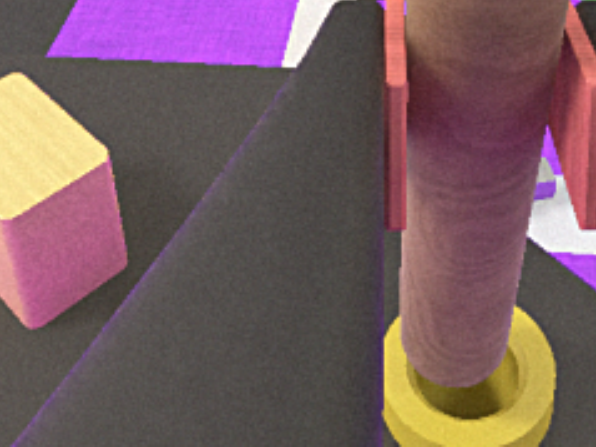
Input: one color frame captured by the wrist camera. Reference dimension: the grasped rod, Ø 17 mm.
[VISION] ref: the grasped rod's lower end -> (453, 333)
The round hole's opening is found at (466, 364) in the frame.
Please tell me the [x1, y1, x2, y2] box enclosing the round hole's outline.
[414, 318, 519, 413]

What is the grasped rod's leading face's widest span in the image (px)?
95 px

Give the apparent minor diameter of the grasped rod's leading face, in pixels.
90 px

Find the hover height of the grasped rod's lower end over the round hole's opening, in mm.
10.3 mm

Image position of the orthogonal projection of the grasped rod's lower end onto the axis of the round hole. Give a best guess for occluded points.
(468, 322)

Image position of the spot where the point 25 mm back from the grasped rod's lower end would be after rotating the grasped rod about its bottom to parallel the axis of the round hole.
(457, 220)

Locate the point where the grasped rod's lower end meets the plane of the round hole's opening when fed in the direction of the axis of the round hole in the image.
(452, 375)

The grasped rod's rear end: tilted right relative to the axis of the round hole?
Yes

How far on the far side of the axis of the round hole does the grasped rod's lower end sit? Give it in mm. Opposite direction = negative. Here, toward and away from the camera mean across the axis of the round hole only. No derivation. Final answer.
-2.3

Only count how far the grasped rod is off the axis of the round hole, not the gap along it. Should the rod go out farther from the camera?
Yes

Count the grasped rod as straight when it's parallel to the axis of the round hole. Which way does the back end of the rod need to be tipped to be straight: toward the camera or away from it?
The back end needs to be tipped away from the camera.

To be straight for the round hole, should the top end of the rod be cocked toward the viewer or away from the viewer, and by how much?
Away from the viewer, 14°

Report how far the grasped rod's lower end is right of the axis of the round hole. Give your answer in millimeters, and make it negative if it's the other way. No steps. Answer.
-2.3

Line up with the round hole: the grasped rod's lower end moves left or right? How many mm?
Right, 2.3 mm

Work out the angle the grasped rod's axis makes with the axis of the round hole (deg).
14°
